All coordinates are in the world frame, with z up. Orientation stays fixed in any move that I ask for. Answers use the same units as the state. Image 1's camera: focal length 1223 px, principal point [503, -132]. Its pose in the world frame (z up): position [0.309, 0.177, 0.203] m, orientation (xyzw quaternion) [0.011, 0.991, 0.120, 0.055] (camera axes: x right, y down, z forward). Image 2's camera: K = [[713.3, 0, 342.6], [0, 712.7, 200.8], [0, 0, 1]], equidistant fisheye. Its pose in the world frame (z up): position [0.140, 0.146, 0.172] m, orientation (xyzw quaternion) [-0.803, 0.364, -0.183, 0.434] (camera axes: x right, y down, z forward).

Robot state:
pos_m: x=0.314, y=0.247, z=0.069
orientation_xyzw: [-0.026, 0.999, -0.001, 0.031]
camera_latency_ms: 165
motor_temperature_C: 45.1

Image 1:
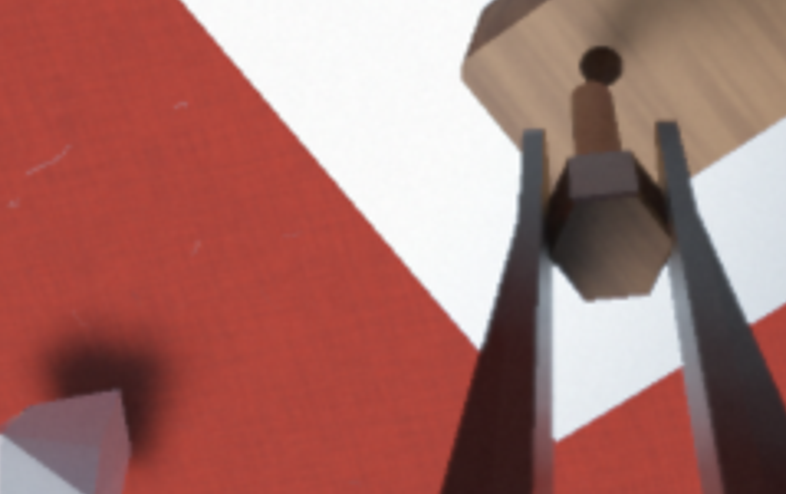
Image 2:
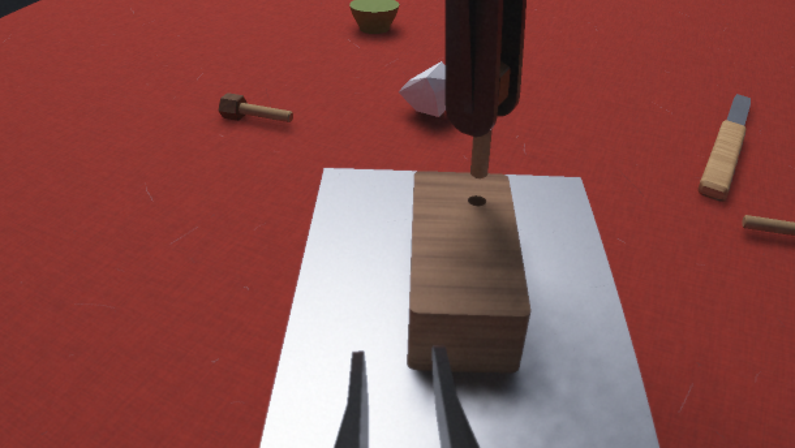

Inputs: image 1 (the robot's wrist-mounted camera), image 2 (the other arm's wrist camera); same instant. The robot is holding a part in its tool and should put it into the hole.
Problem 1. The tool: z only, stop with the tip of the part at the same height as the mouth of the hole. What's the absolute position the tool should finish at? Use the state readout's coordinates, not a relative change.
x=0.314, y=0.247, z=0.060
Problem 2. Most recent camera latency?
165 ms
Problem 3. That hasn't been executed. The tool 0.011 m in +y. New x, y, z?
x=0.314, y=0.258, z=0.069
